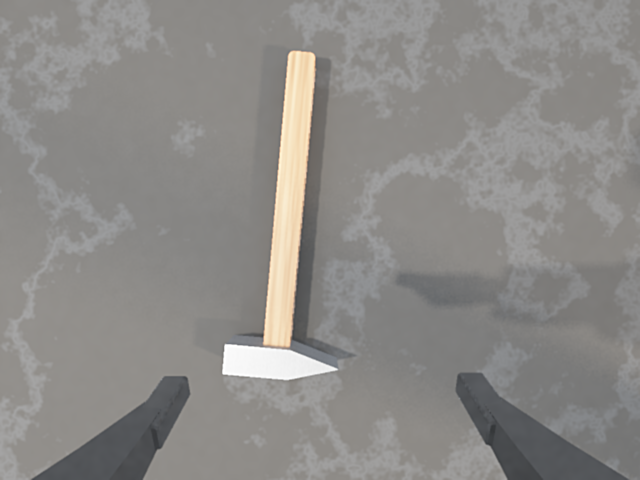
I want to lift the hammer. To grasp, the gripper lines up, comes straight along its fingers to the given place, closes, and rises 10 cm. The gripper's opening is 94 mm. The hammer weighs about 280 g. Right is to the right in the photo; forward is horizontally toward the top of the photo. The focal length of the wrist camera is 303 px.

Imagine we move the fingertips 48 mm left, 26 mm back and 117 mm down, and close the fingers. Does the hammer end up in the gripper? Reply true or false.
false

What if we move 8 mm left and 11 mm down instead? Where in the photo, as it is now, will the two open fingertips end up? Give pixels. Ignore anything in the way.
[182, 371] and [423, 368]

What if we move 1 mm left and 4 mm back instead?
[185, 397] and [451, 393]
